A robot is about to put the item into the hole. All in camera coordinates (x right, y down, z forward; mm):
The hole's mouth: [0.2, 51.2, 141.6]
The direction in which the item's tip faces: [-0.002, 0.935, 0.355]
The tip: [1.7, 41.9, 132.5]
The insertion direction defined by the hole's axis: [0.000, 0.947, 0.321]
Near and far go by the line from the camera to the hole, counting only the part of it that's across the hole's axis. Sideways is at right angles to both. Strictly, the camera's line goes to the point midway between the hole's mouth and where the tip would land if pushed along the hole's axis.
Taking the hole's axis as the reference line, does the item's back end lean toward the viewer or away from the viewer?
toward
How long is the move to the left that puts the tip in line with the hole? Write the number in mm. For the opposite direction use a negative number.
2
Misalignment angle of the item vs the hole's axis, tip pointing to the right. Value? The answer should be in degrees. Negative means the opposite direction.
-0.1
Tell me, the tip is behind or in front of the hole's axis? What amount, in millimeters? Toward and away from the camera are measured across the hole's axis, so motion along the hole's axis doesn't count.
6 mm in front
